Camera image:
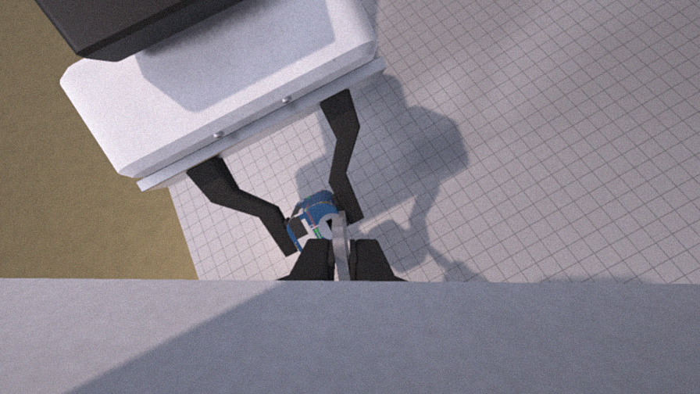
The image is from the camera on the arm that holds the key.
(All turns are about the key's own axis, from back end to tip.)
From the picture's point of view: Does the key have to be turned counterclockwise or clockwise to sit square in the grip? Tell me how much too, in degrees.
clockwise, 10 degrees

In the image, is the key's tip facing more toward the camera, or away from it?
away

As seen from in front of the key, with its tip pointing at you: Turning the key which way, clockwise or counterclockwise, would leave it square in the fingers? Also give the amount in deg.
counterclockwise, 10 degrees
